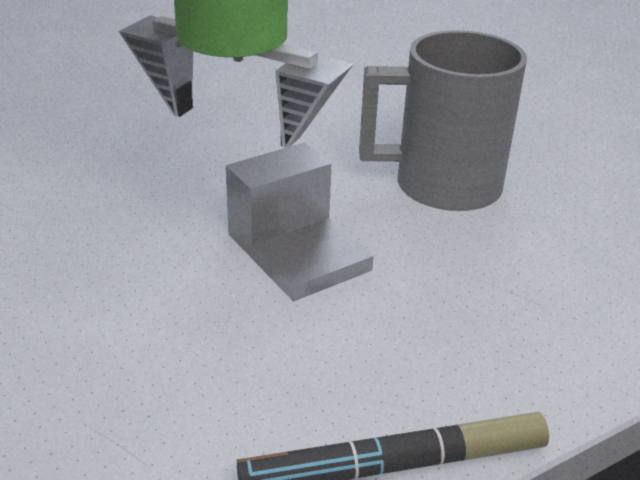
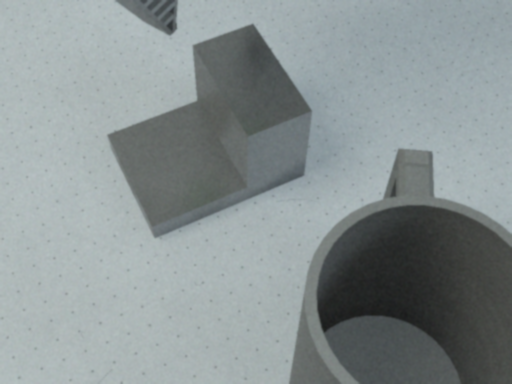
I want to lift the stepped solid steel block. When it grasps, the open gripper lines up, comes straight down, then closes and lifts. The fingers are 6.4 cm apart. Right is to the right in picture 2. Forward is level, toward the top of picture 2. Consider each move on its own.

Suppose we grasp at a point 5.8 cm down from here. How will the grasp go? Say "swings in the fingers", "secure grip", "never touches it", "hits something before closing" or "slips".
slips

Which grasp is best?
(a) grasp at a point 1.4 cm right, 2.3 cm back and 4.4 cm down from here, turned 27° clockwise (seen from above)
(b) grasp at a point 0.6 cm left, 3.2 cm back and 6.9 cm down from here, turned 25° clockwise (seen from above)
(a)

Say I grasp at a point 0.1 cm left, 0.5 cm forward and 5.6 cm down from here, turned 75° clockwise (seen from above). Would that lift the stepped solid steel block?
No.

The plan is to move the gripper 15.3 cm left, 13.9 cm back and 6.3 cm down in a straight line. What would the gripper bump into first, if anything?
Nothing

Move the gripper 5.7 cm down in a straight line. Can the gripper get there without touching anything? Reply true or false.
true

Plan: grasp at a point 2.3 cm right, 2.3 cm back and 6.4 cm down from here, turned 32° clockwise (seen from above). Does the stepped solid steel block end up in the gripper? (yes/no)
yes

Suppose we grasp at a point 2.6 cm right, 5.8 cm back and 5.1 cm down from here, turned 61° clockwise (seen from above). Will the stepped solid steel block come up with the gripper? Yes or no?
No

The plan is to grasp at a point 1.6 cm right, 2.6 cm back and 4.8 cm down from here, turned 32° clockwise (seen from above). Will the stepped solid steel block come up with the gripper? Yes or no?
Yes

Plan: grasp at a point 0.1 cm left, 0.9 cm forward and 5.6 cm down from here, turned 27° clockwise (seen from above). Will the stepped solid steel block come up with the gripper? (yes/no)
no

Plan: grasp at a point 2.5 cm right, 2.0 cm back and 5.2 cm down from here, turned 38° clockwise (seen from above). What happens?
It's held firmly, and lifts cleanly.

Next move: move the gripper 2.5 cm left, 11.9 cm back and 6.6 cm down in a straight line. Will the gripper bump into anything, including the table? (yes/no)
yes

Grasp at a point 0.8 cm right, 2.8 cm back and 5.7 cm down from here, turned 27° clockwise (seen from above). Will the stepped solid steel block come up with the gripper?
Yes

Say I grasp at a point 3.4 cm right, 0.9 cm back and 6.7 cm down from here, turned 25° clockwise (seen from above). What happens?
A finger hits the stepped solid steel block on the way in.

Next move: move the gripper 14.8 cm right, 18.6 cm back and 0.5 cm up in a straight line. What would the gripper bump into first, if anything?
The mug
